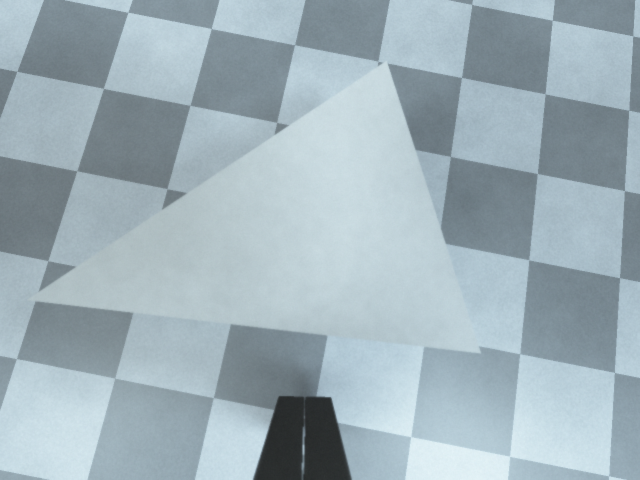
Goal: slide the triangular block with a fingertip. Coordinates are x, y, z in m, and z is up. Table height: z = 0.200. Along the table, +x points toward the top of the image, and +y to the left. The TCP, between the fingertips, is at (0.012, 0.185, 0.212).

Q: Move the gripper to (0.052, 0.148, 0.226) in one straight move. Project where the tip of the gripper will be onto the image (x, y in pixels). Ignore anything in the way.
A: (453, 270)

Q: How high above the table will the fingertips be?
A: 0.026 m

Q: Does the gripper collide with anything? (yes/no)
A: yes
